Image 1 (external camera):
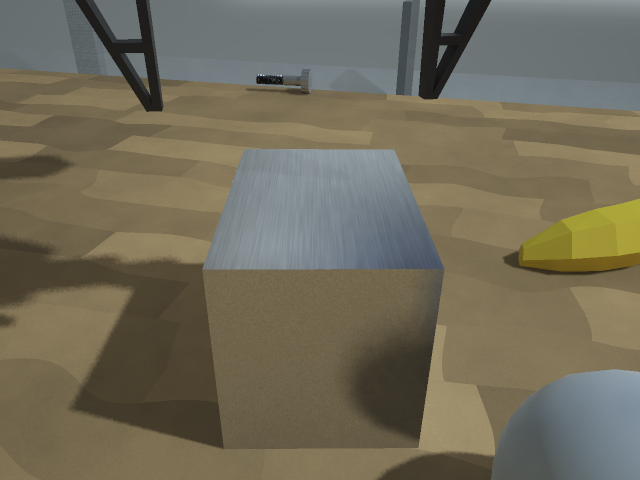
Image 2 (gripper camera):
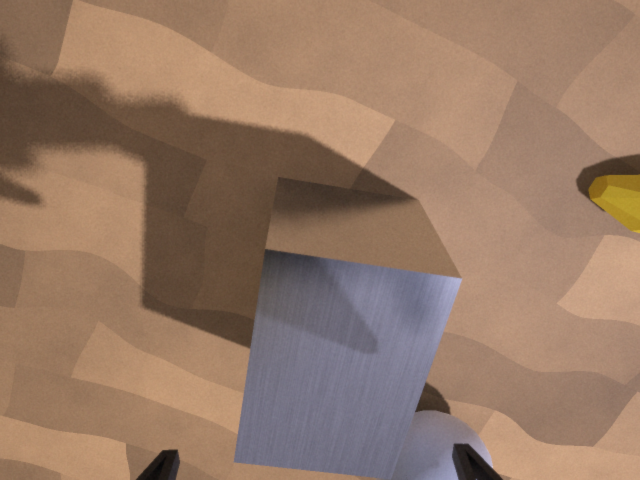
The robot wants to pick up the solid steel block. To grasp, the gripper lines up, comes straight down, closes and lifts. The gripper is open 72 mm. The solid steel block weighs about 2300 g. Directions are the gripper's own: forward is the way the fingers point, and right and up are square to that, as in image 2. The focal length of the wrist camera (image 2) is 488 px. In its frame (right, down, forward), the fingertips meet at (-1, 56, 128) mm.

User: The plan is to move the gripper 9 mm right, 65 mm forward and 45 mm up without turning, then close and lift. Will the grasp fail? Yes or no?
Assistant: Yes

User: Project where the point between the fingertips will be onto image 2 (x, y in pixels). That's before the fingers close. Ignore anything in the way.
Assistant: (339, 202)

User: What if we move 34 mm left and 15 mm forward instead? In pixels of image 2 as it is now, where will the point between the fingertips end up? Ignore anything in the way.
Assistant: (198, 411)

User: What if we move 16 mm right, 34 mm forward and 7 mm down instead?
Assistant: (364, 382)

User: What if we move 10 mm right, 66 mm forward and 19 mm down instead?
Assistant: (340, 349)

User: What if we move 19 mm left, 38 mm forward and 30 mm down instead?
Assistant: (263, 425)

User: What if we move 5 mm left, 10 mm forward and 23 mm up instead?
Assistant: (296, 360)
